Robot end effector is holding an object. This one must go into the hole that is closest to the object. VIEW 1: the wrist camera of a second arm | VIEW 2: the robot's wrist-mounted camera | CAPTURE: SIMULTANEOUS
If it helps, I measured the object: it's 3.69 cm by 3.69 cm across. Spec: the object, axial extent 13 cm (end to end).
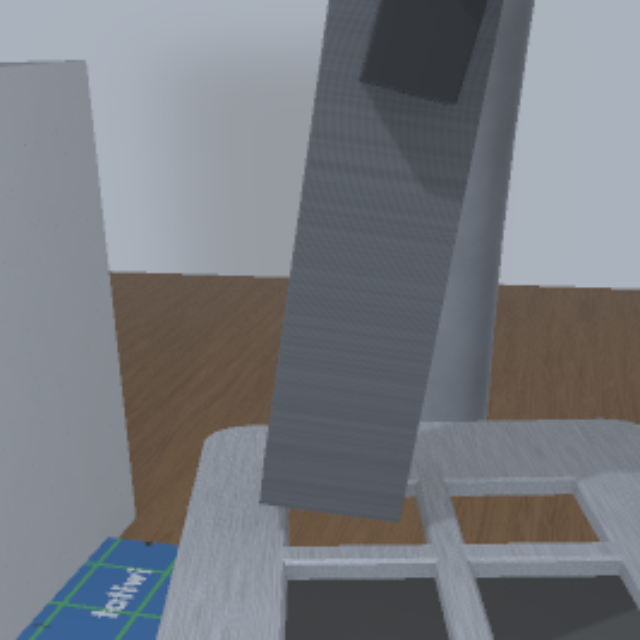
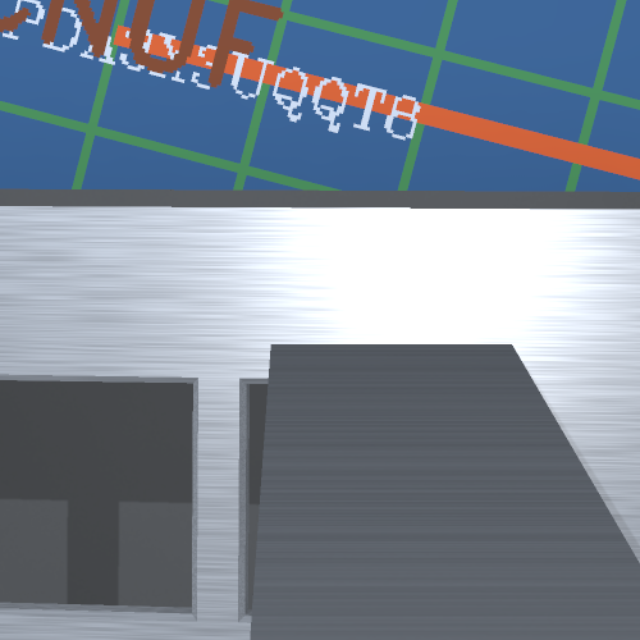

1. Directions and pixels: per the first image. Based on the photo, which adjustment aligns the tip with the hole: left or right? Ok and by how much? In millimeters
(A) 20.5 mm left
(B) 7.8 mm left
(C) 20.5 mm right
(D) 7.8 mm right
D
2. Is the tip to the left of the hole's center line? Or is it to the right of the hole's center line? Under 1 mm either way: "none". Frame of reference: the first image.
Left
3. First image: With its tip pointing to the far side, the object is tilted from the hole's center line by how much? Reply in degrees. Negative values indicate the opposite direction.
-5
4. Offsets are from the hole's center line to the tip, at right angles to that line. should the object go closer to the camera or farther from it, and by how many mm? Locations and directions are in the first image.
closer to the camera, 4.4 mm
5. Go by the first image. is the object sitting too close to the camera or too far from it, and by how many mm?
too far from the camera, 4.4 mm
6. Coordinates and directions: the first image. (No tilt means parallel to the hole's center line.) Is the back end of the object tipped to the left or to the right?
right
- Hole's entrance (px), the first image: [355, 510]
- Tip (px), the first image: [327, 488]
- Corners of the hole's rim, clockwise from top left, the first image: [289, 482], [416, 480], [431, 542], [287, 544]
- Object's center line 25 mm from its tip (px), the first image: [341, 402]
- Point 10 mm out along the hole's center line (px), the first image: [355, 477]
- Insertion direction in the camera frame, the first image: [0.04, 0.90, 0.43]
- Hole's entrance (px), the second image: [361, 503]
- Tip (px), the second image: [390, 459]
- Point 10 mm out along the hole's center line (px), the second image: [358, 514]
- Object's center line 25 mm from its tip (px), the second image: [400, 513]
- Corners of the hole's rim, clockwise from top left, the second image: [245, 384], [480, 388], [478, 623], [244, 616]
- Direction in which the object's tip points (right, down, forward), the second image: [0.00, -0.18, 0.98]
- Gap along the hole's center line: 4.8 mm
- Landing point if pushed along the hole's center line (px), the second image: [391, 455]
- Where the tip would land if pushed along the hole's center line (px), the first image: [327, 503]
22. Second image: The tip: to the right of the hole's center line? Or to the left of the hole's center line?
Right
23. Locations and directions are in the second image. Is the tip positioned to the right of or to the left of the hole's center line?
Right
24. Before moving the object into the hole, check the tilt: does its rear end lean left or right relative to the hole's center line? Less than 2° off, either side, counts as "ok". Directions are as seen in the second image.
Right
